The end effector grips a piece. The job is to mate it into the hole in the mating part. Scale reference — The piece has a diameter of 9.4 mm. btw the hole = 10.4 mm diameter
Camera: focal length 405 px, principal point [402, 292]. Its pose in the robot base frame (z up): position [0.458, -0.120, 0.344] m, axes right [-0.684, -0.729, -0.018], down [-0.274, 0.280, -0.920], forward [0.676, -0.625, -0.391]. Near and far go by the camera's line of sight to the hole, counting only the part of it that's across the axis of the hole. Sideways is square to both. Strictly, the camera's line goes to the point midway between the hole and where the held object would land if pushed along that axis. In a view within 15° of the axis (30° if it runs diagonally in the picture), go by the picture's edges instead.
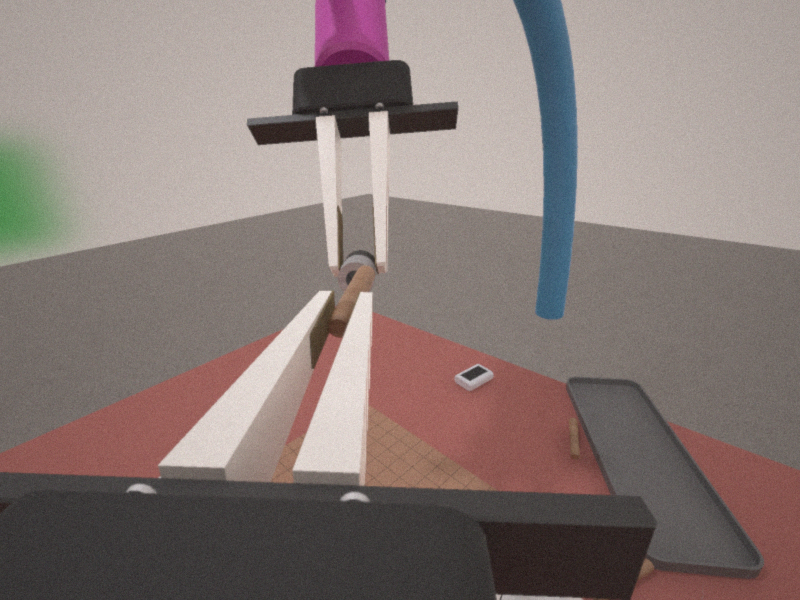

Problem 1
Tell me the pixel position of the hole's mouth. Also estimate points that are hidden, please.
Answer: [355, 279]

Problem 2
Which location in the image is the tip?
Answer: [366, 273]

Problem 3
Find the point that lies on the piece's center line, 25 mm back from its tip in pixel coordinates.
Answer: [356, 291]

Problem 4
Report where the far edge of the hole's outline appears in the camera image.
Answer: [352, 288]

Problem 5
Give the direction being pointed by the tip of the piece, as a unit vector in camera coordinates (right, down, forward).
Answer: [0.09, -0.37, 0.93]

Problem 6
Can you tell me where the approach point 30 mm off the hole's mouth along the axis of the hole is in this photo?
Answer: [347, 302]

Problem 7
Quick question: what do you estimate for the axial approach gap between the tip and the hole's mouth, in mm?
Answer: 2

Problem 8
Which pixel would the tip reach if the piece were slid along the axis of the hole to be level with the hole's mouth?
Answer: [366, 272]

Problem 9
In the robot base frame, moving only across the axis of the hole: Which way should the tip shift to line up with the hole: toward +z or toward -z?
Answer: -z

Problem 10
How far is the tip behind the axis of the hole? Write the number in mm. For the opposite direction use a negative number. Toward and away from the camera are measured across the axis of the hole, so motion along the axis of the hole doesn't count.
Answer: -6

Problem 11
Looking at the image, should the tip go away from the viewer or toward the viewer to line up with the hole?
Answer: away

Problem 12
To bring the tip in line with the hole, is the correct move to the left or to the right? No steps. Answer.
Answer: left

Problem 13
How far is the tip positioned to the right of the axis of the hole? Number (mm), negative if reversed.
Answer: 4

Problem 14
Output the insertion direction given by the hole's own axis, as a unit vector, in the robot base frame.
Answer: [0.71, -0.70, -0.03]

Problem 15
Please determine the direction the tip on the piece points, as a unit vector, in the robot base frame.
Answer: [0.67, -0.74, -0.02]

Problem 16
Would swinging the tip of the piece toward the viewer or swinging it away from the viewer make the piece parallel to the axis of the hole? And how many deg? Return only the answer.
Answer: 1.9° away

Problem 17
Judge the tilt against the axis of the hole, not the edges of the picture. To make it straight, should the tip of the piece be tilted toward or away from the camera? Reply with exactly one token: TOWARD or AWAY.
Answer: AWAY

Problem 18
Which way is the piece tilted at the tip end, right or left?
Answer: Right

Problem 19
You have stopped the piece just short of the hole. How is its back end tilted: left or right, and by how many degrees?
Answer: Left, 3.2°

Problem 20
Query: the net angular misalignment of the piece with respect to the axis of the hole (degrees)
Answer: 3.8
